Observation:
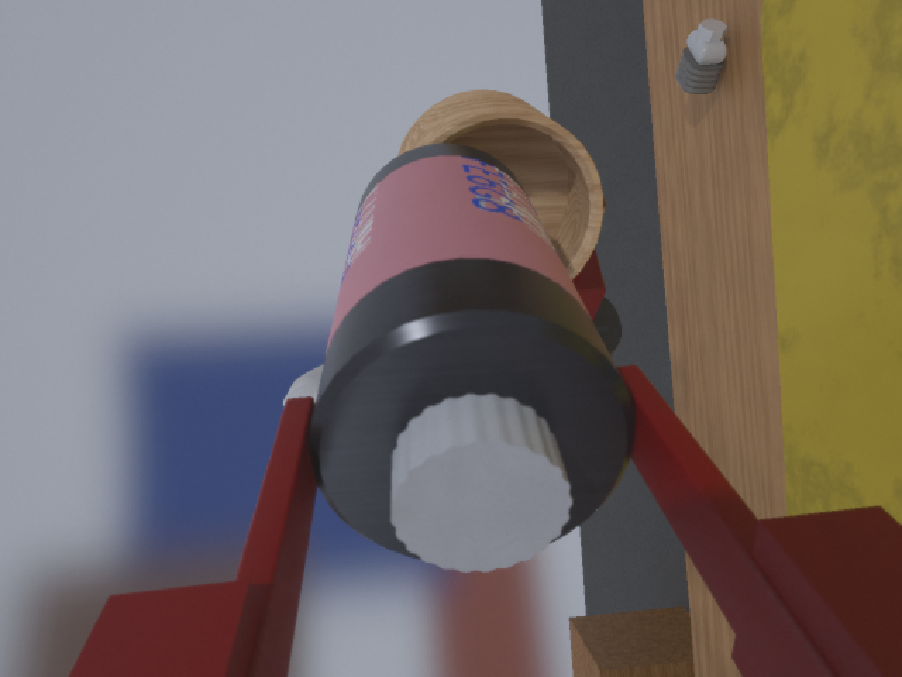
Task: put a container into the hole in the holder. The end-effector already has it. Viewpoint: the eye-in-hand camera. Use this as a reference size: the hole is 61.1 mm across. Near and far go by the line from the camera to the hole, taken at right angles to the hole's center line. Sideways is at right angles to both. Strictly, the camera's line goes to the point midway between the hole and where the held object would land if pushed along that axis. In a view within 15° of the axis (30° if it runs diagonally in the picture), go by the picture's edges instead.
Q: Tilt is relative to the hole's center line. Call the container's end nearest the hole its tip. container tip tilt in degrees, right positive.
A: 3.1
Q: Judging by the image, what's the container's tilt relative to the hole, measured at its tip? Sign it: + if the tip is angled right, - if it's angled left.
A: 3.1°
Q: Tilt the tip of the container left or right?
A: Left
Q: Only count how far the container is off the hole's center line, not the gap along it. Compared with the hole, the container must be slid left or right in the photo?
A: Right
